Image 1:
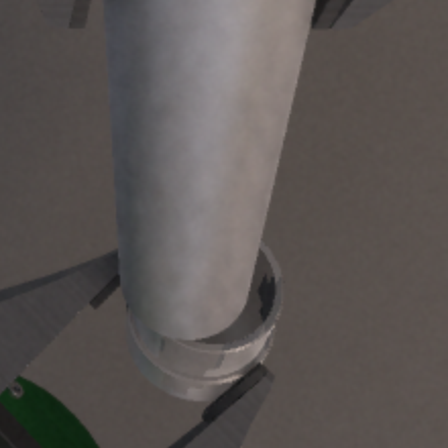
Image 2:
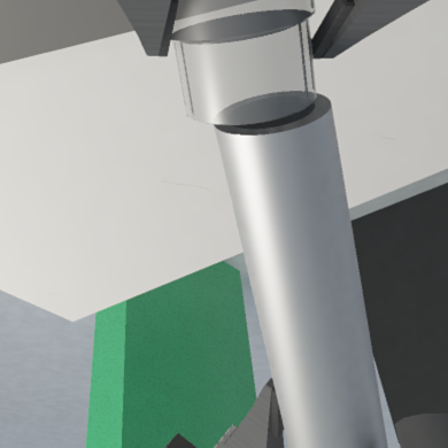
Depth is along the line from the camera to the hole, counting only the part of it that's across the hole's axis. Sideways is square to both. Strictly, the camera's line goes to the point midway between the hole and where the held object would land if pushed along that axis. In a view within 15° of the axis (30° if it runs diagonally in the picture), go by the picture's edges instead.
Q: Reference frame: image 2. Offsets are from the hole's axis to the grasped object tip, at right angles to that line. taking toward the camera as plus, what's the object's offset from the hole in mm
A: +3.0 mm
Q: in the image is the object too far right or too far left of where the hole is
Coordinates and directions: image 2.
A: too far right
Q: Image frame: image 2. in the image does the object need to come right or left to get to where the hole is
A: left
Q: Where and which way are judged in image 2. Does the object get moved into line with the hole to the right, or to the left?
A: left
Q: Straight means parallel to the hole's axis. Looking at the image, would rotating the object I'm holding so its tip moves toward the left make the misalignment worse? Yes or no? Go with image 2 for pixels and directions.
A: Yes
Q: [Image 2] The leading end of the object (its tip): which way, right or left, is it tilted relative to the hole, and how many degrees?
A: Left, 3.7°
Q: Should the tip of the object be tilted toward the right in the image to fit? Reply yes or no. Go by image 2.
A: yes
